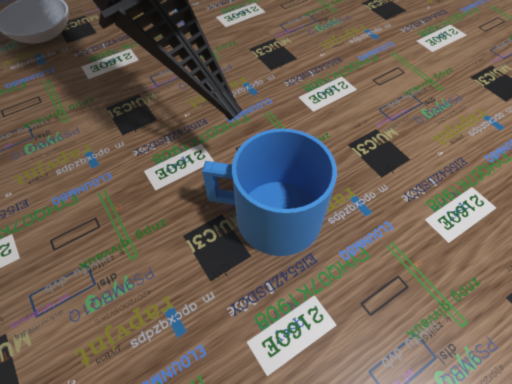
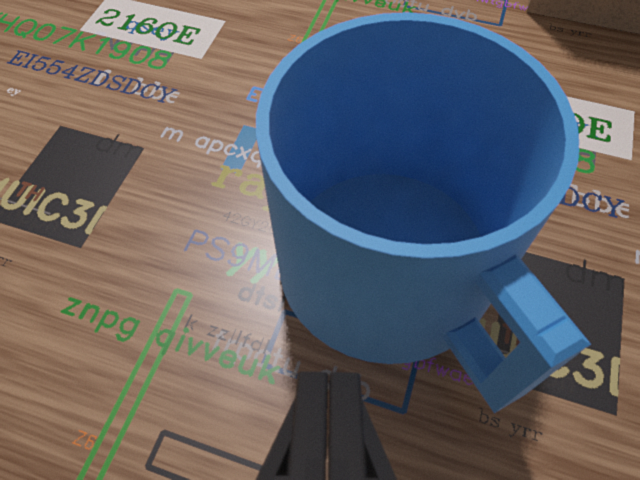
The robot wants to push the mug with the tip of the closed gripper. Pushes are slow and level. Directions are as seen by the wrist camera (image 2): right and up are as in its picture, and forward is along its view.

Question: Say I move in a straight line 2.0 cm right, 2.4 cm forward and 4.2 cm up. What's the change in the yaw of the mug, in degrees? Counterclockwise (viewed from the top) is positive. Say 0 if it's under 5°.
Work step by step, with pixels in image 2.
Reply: The push goes from (328, 391) to (402, 201).
In image 2, it goes mostly up.
The center of mass is at (403, 225). Projected to the push's height, it's at (424, 142).
The push's line passes through the center of mass.
Pushing up, through the center of mass, slides it with almost no turn.
Answer: 0

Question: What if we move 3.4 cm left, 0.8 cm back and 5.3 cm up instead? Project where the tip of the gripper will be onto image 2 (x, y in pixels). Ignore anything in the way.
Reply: (155, 133)

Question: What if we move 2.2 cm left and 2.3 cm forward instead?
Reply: (241, 365)
